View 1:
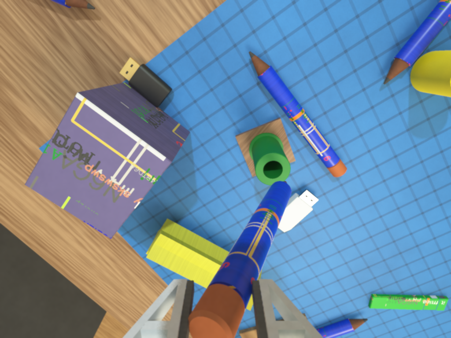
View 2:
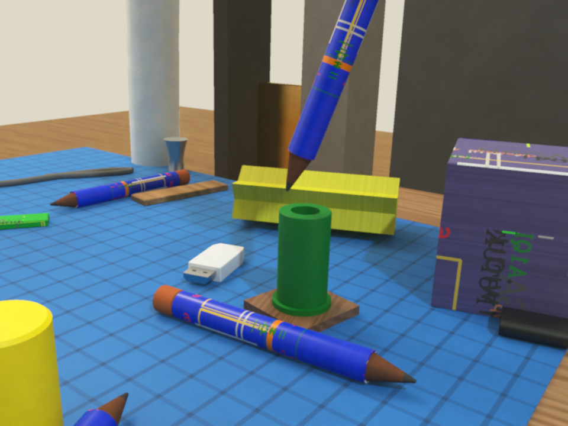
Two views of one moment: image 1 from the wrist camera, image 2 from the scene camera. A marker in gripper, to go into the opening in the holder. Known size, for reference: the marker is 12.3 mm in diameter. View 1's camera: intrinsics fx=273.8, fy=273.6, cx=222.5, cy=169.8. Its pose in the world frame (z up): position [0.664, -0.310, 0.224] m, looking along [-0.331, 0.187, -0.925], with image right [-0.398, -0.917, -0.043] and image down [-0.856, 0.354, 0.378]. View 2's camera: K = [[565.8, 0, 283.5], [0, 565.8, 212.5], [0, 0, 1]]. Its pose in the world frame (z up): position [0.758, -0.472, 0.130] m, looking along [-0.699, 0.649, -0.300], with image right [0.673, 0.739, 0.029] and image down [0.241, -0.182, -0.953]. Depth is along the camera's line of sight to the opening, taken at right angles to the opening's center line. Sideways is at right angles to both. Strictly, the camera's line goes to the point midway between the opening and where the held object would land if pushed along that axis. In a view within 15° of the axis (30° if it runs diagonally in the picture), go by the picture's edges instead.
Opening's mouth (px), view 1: [272, 169]
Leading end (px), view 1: [285, 181]
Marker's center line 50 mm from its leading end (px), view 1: [268, 215]
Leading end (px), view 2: [286, 190]
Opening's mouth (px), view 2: [305, 210]
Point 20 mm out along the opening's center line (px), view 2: [307, 165]
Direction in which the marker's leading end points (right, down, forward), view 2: [-0.36, 0.90, 0.25]
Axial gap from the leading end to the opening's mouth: 7.9 mm
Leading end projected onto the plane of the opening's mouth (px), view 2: [286, 208]
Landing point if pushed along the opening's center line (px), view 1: [283, 176]
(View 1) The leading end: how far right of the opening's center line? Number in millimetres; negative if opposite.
4.7
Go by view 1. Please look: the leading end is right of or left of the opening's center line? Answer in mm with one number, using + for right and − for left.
4.7
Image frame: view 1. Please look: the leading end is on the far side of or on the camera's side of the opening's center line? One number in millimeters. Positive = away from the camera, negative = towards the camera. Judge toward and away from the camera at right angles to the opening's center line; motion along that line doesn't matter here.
7.2
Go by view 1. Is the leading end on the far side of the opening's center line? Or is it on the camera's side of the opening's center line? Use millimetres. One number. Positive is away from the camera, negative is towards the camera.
7.2
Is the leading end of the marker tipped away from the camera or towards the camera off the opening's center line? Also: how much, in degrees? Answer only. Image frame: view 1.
Away, 12°
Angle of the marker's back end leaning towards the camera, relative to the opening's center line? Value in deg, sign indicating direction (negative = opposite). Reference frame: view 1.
12
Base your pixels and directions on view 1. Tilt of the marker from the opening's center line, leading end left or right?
Right
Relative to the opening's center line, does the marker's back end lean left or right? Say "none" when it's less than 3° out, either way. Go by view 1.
Left
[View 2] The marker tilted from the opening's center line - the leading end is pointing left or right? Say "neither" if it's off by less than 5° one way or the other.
Left
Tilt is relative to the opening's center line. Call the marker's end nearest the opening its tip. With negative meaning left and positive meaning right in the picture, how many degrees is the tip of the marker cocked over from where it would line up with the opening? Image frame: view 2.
-19°
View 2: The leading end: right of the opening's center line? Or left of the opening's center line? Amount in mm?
Left, 8.3 mm
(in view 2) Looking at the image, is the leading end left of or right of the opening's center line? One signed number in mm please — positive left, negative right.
8.3
